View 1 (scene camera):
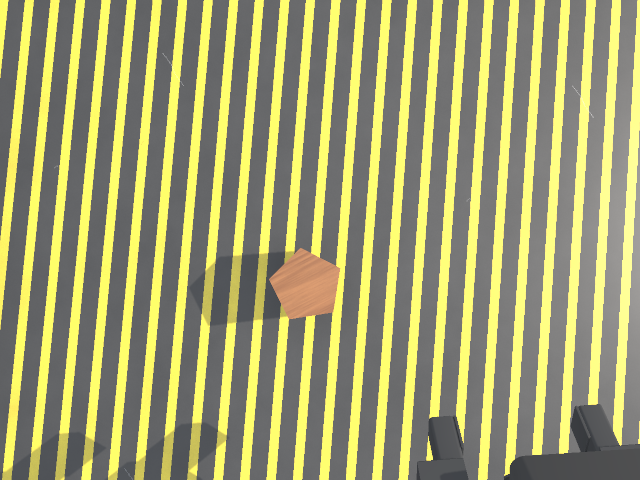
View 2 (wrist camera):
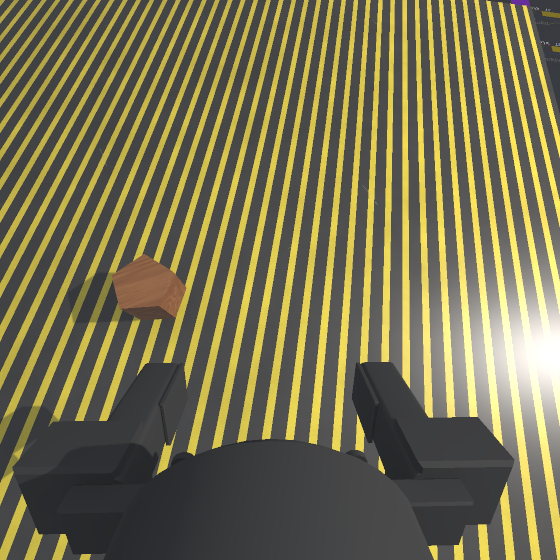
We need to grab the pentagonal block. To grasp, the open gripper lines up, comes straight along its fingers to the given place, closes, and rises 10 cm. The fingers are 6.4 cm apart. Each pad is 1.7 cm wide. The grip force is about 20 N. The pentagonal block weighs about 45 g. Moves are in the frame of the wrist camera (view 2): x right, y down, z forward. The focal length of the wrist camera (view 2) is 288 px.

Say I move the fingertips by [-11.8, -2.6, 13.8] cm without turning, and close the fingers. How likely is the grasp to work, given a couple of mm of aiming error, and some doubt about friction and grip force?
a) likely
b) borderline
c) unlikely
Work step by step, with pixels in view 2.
Open fingertips: [101, 294] and [176, 294]
Their height above the table: 3.5 cm
Way in: clear.
The fingers overlap it by 1.6 cm from their tips.
Width at the pads: 4.4 cm
Once gripped, the pads press on it about 20° from head-on.
Weight: about 45 g
Center of mass: [151, 290]
The pads can hold that.
Answer: a

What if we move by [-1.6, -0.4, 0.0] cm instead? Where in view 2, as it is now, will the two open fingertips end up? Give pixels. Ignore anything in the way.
[145, 371] and [313, 370]

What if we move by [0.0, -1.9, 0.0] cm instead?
[186, 331] and [353, 331]

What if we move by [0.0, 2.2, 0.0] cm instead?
[186, 438] and [353, 436]

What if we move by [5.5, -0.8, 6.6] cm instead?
[312, 330] and [415, 330]

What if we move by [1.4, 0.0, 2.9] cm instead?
[234, 360] and [366, 359]

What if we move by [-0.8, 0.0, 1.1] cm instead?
[174, 372] and [327, 371]

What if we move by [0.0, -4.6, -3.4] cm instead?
[144, 251] and [385, 253]
